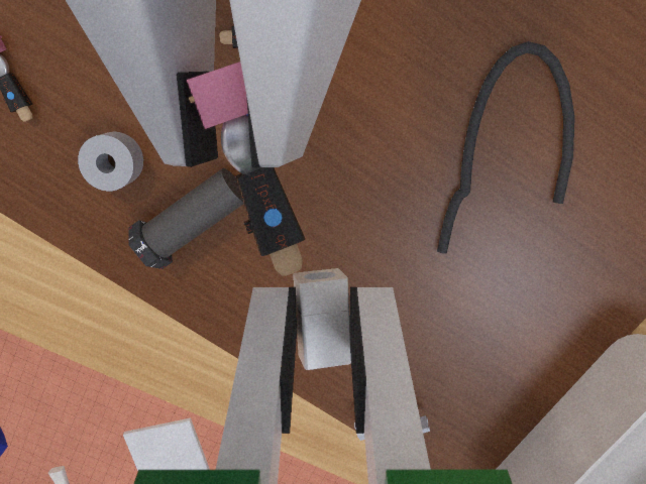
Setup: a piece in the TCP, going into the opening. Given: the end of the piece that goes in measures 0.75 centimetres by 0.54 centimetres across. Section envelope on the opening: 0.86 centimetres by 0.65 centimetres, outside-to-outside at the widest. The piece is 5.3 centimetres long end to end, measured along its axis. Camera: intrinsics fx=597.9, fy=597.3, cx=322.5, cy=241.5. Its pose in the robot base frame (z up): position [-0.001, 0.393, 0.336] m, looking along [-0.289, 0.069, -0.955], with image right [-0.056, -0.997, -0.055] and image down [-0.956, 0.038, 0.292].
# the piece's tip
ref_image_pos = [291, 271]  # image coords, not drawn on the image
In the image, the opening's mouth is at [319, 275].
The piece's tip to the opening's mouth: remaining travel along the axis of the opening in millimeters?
2.4 mm

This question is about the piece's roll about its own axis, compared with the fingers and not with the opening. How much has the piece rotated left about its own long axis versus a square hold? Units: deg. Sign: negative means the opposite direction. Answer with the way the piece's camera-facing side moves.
-33

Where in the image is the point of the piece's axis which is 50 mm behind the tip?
[221, 83]

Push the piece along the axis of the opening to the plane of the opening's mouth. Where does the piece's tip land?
[292, 280]

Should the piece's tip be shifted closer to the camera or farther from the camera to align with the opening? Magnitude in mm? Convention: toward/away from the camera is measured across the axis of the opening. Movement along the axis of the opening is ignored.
farther, 2.6 mm

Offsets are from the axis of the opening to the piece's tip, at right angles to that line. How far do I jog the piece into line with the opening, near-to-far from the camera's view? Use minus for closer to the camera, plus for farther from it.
+2.6 mm

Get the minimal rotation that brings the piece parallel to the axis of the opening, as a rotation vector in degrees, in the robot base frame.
[-1, 4, -15]

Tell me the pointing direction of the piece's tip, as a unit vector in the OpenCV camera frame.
[0.32, 0.91, 0.26]

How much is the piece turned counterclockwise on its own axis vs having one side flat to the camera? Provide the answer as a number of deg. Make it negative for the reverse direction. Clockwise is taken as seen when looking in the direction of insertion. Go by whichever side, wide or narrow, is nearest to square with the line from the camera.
+5

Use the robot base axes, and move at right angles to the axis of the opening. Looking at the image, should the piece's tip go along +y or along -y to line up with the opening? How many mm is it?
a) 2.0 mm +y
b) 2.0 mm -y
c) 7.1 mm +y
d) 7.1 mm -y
d

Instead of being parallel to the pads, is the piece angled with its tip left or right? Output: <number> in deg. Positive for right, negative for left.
+16

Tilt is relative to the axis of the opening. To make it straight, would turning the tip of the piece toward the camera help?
Yes

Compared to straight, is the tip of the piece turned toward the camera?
No

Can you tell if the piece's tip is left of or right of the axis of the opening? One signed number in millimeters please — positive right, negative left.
-7.4

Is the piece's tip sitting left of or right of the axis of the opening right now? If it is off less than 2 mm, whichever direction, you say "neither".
left

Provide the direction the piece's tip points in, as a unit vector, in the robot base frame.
[-0.96, -0.27, 0.00]

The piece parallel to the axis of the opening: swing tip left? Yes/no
yes

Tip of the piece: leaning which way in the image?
Right
